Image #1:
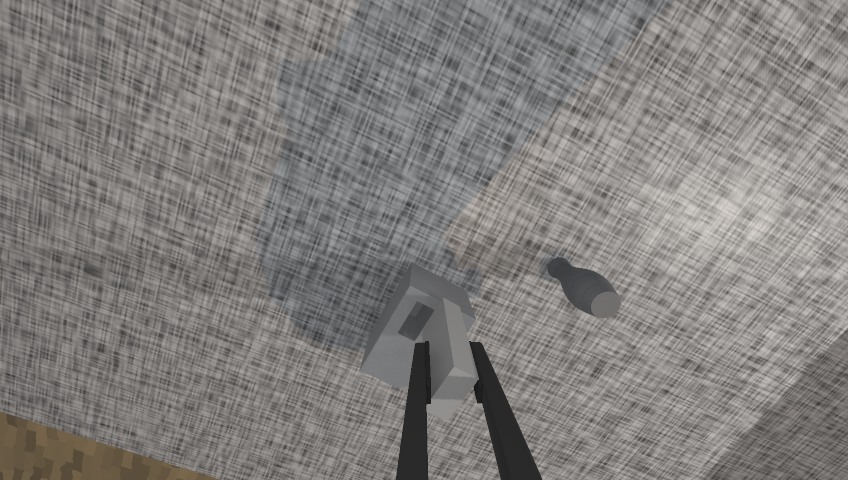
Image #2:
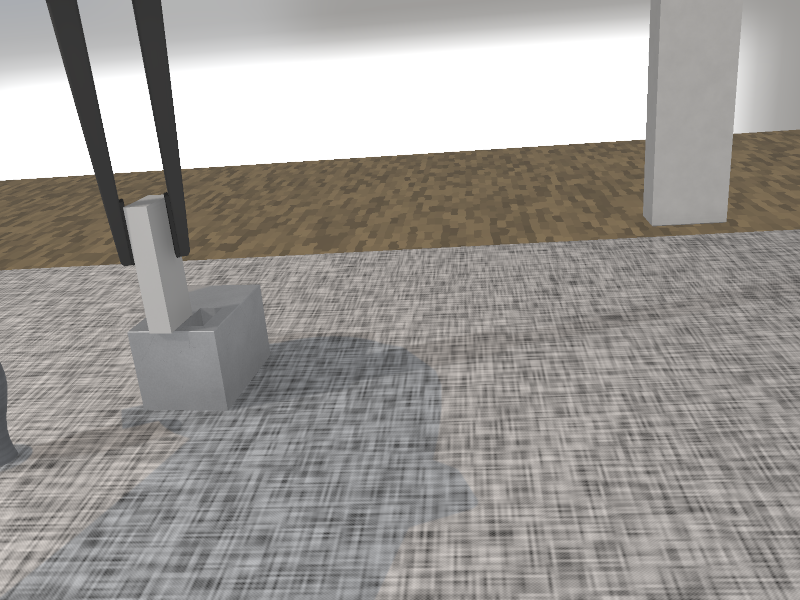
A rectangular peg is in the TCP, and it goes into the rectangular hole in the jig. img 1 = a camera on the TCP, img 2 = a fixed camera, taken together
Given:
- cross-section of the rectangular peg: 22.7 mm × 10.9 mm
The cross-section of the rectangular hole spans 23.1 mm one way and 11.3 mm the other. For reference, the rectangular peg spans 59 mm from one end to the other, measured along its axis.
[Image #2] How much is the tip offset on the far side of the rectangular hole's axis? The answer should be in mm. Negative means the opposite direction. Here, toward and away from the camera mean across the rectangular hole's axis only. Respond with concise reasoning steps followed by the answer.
Image #2: tip at (171, 323), rectangular hole at (201, 316)
Image #1: tip at (440, 317), rectangular hole at (415, 321)
Let g be the gap along the axis, d the offset away from image #2's camera, and s the offset to the right in image #2
s ≈ -14.0 mm
In image #2 it looks -0.7 mm out along the axis: 0.94 g + 0.34 d + 0.01 s = -0.7
In image #1 it looks -2.5 mm out along the axis: 0.49 g + 0.87 d + 0.01 s = -2.5
Solving: g = 0.5 mm, d = -3.0 mm
Answer: -3.0

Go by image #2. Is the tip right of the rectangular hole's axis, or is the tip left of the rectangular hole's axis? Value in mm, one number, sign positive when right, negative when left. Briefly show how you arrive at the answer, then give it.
Tip at (171, 323), rectangular hole at (201, 316)
Gap along the axis ≈ 0.4 mm
Pushed straight in, it lands at (171, 324)
Its miss has a component of 30.8 px left
Scale that way ≈ 2.19 px/mm
Offset = 30.8 / 2.19 = 14.1 mm
Answer: -14.1

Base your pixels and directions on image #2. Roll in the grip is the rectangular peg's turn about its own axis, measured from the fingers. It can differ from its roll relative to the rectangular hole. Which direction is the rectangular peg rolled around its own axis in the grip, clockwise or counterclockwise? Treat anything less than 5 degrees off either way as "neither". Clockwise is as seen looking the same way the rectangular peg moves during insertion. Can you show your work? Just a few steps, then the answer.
Across its tip, its midline runs from (160, 323) to (182, 323)
Square in the fingers, that would run from (159, 325) to (183, 321)
So it's rolled about 31° clockwise
Answer: Clockwise

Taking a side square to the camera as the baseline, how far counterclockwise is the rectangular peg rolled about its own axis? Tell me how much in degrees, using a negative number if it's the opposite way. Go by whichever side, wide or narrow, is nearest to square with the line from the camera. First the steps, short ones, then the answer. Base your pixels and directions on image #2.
Across its tip, its midline runs from (160, 323) to (182, 323)
Square to the camera, that would run from (159, 325) to (183, 321)
So it's rolled about 30° clockwise
Answer: -30

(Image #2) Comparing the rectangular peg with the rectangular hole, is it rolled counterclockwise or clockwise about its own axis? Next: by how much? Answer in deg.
0 degrees
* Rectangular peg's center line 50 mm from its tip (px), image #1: (448, 378)
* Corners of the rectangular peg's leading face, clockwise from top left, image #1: (443, 297), (459, 306), (438, 337), (422, 329)
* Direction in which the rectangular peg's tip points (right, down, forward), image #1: [0.00, -0.29, 0.96]
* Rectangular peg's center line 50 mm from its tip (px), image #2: (151, 220)
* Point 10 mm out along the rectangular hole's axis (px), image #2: (198, 297)
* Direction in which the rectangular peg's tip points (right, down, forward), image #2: [0.08, 0.93, 0.35]
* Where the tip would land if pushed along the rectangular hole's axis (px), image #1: (440, 317)
